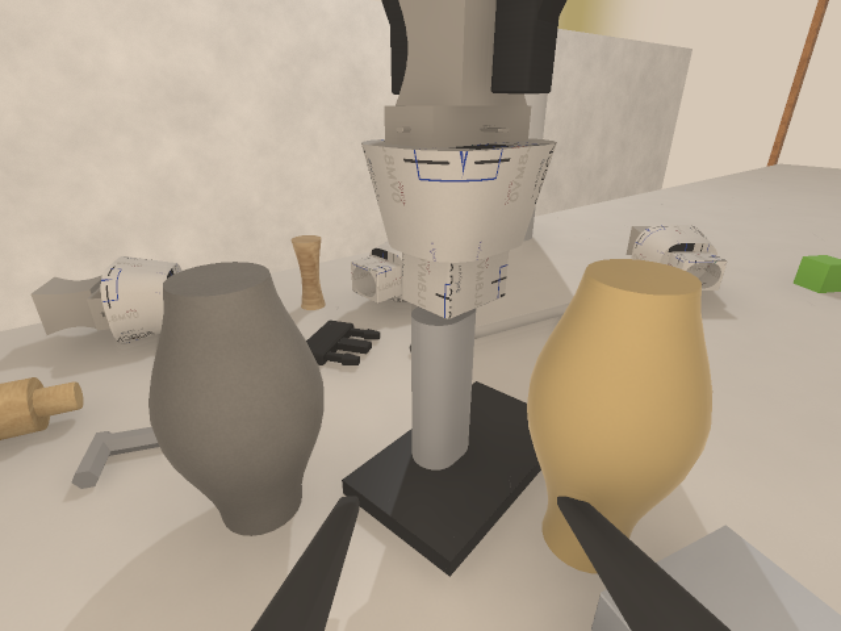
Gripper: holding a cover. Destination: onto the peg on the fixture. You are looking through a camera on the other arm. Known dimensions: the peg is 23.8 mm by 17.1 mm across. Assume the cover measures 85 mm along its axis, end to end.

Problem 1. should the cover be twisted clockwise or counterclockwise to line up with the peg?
counterclockwise
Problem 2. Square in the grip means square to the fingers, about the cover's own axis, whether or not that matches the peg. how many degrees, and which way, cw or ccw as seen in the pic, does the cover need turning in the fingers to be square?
6° ccw
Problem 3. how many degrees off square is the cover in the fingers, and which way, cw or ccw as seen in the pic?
6° cw
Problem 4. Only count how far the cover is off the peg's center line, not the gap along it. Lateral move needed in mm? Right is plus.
-3.3 mm
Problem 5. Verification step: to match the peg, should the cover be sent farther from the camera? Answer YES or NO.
NO
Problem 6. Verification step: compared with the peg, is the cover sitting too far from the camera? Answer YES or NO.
YES
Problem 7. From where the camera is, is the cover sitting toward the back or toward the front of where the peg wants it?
back
